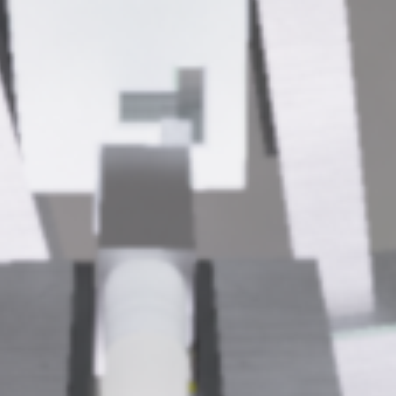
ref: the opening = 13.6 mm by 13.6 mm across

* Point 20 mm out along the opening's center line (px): [161, 172]
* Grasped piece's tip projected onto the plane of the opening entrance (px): [143, 112]
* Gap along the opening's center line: 14 mm
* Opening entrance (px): [161, 108]
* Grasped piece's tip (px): [142, 157]
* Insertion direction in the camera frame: [0.01, -0.57, 0.82]
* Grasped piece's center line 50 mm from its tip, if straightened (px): [136, 363]

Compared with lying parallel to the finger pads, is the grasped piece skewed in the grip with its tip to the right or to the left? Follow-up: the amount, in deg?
0°

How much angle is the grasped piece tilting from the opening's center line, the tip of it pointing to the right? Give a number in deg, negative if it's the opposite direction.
-1
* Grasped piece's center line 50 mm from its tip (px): [144, 376]
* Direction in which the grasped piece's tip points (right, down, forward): [-0.01, -0.60, 0.80]

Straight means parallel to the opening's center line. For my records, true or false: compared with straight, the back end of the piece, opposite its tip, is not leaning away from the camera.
False

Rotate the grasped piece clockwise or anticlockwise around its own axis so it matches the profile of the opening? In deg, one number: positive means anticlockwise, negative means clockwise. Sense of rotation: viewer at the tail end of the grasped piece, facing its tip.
3
